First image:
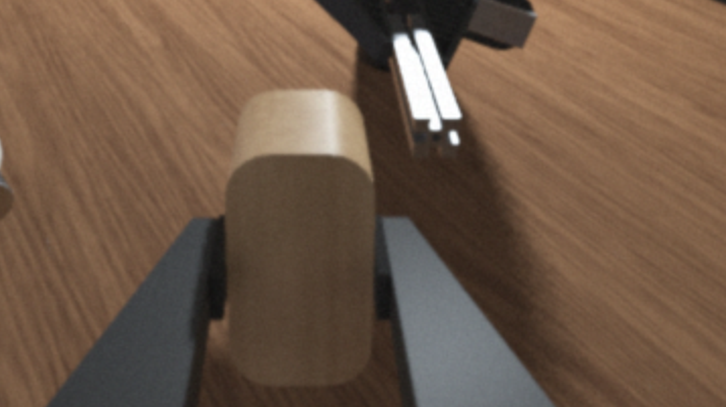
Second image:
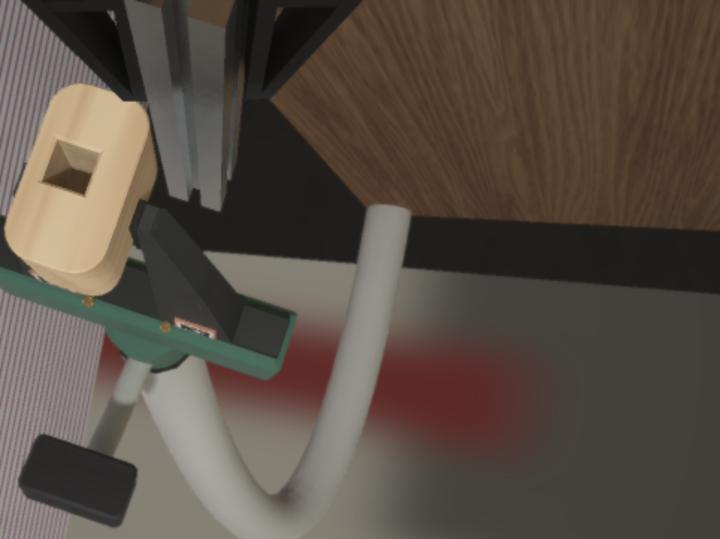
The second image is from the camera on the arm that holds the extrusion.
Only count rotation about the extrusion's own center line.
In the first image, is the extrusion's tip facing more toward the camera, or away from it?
Toward

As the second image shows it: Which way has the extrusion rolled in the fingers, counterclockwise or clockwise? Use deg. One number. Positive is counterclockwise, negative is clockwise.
-19

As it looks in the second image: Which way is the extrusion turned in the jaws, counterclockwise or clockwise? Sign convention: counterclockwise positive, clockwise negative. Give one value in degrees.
-19

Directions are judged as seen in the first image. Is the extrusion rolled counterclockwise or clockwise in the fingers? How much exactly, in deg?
Counterclockwise, 19°

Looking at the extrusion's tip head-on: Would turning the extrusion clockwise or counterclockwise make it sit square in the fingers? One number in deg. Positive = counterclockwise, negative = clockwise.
-19
